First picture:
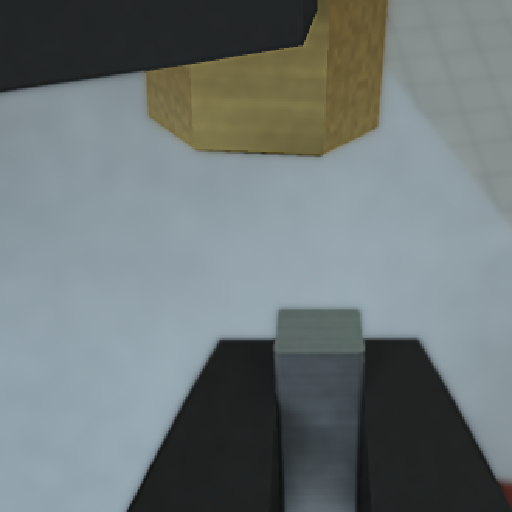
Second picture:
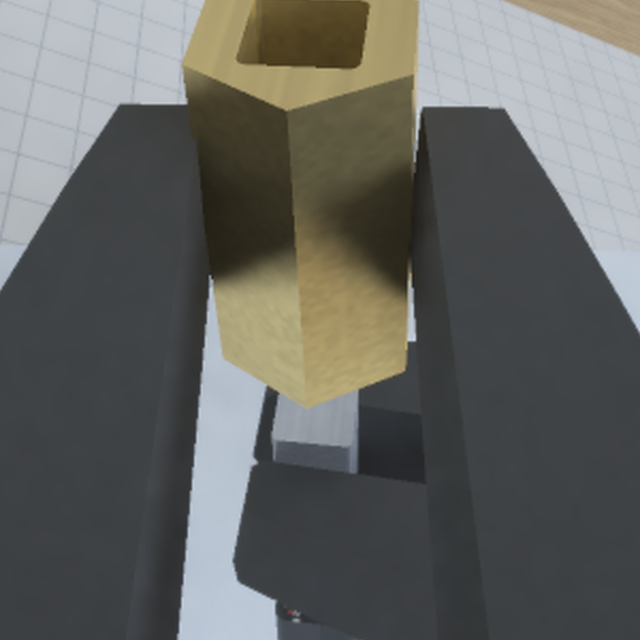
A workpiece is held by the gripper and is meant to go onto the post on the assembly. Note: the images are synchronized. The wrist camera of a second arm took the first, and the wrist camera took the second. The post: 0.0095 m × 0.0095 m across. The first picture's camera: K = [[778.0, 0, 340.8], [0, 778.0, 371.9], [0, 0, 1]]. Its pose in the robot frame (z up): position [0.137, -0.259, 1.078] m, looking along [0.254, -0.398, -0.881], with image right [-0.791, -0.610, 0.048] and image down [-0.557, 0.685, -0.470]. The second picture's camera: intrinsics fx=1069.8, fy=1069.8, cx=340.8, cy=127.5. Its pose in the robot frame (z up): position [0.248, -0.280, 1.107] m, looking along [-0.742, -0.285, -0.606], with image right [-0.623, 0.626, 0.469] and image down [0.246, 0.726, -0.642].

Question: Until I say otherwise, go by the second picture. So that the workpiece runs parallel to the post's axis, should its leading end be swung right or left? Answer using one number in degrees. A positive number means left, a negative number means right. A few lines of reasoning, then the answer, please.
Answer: Leading end at (319, 325)
30 mm back along its center line: (308, 92)
If it were straight, that would be at (315, 102)
The difference has a component of 7.7 px left
At about 11.87 px/mm, that's 7.7 / 11.87 = 0.6 mm
Its rear end leans asin(0.6 / 30) = 1° that way, so its leading end points right
So: 1
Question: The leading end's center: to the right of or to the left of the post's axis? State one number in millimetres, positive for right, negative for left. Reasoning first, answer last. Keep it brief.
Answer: Leading end at (319, 325), post at (316, 408)
Gap along the axis ≈ 22.4 mm
Pushed straight on, it lands at (321, 445)
Its miss has a component of 4.7 px right
Scale that way ≈ 8.47 px/mm
Offset = 4.7 / 8.47 = 0.6 mm
So: 0.6
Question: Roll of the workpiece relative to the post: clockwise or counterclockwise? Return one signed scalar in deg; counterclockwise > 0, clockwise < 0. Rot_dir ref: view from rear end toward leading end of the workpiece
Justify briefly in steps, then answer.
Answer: Across its leading end, its midline runs from (232, 319) to (408, 331)
Matched to the post, that would run from (232, 319) to (408, 331)
So it's rolled about 0°
So: 0
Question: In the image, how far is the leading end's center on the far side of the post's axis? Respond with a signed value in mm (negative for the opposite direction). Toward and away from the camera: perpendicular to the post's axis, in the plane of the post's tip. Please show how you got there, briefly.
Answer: The second picture: leading end at (319, 325), post at (316, 408)
The first picture: leading end at (264, 125), post at (319, 329)
Let g be the gap along the axis, d the offset away from the second picture's camera, and s the offset to the right in the second picture
s ≈ 0.6 mm
In the second picture it looks 8.2 mm out along the axis: 0.55 g + 0.83 d = 8.2
In the first picture it looks 18.6 mm out along the axis: 0.86 g + 0.07 d - 0.51 s = 18.6
Solving: g = 22.4 mm, d = -5.0 mm
So: -5.0
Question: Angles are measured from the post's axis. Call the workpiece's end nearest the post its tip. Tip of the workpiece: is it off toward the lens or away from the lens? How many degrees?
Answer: Toward the lens, 3°
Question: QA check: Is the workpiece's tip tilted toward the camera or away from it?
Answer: The tip is tilted 3° toward the camera.
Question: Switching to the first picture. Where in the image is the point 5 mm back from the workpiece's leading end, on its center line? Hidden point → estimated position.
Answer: (264, 67)
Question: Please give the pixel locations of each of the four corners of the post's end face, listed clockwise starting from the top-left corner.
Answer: (277, 308), (360, 307), (365, 352), (273, 353)
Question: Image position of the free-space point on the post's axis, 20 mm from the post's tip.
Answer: (318, 147)
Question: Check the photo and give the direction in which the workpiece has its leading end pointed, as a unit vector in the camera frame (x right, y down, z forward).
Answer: [-0.05, 0.84, 0.54]
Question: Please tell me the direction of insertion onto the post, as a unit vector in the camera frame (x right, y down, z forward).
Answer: [-0.01, 0.83, 0.56]
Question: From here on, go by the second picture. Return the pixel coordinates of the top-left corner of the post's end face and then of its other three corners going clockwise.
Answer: (282, 372), (359, 379), (351, 447), (270, 439)
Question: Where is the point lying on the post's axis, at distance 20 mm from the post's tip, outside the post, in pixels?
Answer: (313, 302)
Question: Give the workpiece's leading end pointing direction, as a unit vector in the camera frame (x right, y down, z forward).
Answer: [0.02, 0.78, 0.63]
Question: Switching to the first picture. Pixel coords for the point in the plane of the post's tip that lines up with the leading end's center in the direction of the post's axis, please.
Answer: (273, 335)
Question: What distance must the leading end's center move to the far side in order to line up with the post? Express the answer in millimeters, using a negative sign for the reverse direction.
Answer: 1.1
